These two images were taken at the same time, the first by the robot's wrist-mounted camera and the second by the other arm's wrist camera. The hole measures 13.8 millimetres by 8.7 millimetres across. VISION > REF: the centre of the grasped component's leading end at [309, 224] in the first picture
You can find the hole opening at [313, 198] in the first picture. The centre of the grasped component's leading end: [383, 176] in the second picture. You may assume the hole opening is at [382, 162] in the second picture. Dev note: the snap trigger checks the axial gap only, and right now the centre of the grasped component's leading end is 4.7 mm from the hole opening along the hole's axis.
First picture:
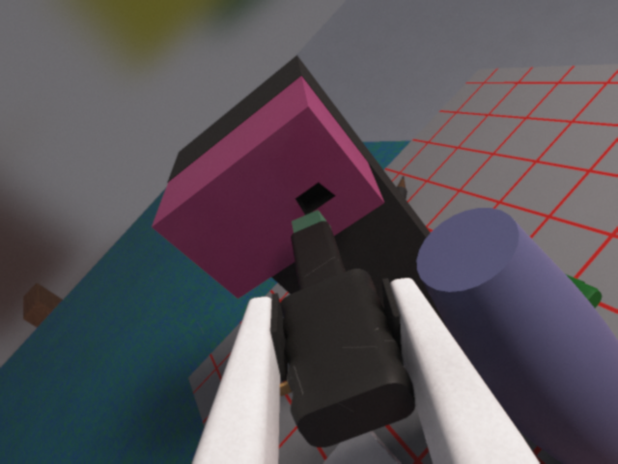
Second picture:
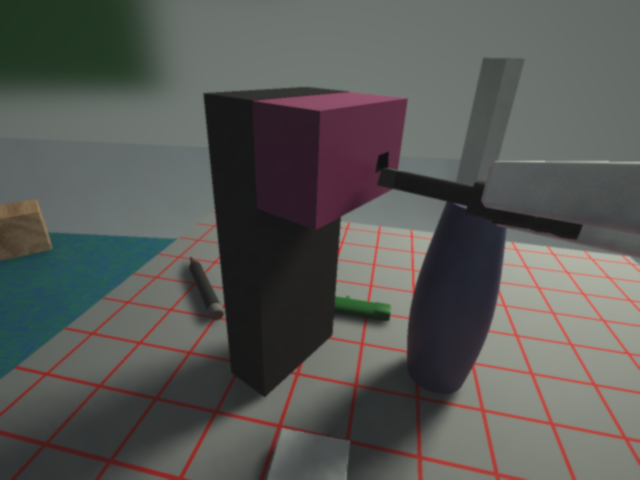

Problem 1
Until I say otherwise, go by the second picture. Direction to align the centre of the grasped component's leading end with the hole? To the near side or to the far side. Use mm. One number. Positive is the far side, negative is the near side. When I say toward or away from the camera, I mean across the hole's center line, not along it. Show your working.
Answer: The second picture: tip at [383, 176], hole at [382, 162]
The first picture: tip at [309, 224], hole at [313, 198]
Let g be the gap along the axis, d the offset away from the second picture's camera, and s the offset downward in the second picture
s ≈ 6.7 mm
In the second picture it looks 2.2 mm out along the axis: 0.9 g + 0.43 d - 0.01 s = 2.2
In the first picture it looks -3.2 mm across the axis (right is positive): 0.98 d + 0.19 s = -3.2
Solving: g = 4.7 mm, d = -4.6 mm
Answer: 4.6
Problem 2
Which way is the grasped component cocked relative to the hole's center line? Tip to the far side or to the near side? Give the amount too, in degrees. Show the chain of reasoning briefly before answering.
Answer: If it were straight, the grasped component would be seen about 65° from end-on
It's seen about 68° from end-on
Its tail end leans 68 - 65 = 3° to the far side, so its tip points to the near side
Answer: 3 degrees to the near side
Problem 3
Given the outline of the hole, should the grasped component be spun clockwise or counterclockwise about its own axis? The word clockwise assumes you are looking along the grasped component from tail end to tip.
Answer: counterclockwise
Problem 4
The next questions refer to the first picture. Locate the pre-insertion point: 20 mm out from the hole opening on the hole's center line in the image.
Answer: [319, 229]
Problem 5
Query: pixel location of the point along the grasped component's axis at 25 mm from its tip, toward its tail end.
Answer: [319, 264]
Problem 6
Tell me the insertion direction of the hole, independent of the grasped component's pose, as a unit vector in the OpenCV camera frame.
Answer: [-0.08, -0.56, 0.83]
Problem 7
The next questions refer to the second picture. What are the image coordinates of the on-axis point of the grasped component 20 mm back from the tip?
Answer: [424, 185]
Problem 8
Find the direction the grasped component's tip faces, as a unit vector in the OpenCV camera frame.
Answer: [-0.83, -0.28, 0.48]
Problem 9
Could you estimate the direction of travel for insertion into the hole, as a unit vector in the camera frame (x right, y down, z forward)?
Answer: [-0.80, -0.30, 0.52]
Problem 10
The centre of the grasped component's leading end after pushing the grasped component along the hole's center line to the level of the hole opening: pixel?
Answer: [375, 174]
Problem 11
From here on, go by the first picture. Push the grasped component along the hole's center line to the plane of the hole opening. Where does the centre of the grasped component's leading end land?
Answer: [308, 217]
